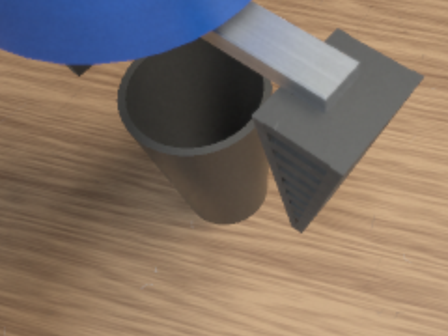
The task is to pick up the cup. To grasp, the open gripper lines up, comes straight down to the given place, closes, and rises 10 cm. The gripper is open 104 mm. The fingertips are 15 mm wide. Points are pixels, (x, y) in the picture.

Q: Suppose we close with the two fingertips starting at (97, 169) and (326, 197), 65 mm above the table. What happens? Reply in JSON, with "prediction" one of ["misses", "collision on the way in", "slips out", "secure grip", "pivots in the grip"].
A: {"prediction": "slips out"}
